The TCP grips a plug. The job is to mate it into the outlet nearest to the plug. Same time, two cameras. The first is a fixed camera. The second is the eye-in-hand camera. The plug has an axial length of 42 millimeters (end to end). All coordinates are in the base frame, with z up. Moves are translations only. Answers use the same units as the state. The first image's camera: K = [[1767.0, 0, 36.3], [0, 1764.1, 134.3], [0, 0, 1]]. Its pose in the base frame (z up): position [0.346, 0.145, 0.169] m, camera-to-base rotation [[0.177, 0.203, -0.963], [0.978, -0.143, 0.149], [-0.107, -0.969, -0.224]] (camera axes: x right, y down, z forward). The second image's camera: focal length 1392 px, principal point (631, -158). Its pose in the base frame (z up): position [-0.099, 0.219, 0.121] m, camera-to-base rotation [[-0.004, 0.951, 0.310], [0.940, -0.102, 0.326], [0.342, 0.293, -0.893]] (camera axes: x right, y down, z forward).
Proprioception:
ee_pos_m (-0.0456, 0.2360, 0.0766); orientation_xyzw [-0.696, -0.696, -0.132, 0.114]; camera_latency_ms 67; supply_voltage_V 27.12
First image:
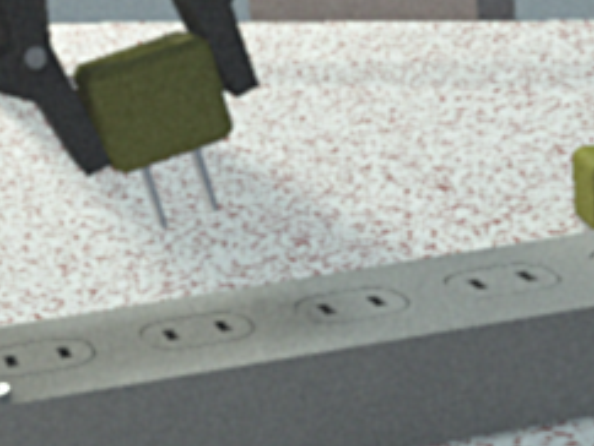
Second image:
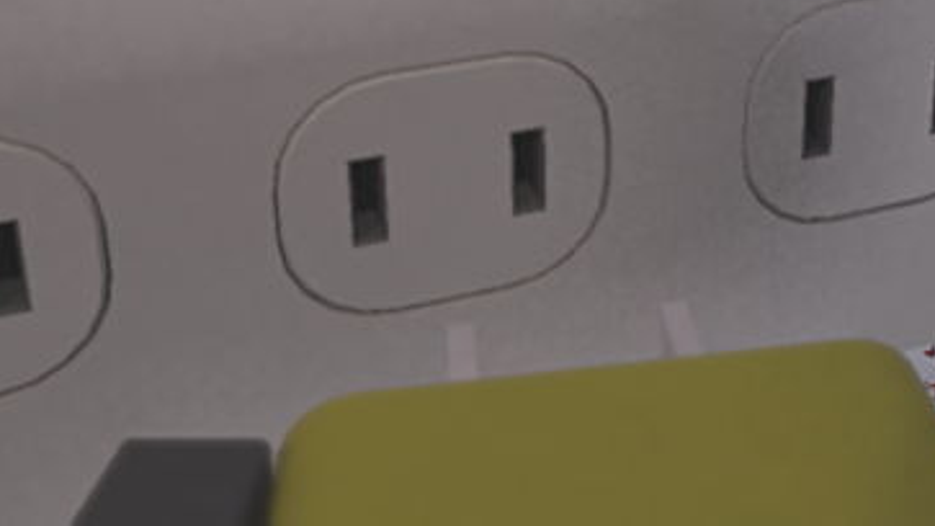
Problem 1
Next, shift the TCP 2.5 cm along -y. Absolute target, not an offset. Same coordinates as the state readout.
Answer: (-0.0456, 0.2110, 0.0766)
